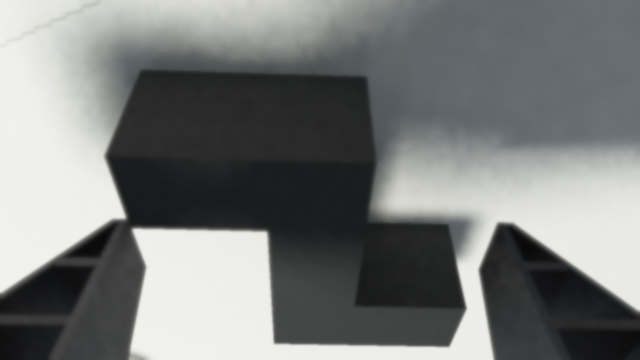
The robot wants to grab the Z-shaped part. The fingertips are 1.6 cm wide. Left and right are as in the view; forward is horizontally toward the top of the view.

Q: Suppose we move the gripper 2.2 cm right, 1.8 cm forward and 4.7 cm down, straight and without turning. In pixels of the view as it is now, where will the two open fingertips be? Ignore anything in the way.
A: [255, 45] and [550, 49]

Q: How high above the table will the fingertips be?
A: -1.6 cm

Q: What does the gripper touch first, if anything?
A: The Z-shaped part

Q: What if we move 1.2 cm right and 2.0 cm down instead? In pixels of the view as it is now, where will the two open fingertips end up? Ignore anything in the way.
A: [211, 174] and [519, 178]

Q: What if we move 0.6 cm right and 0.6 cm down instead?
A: [171, 223] and [508, 226]
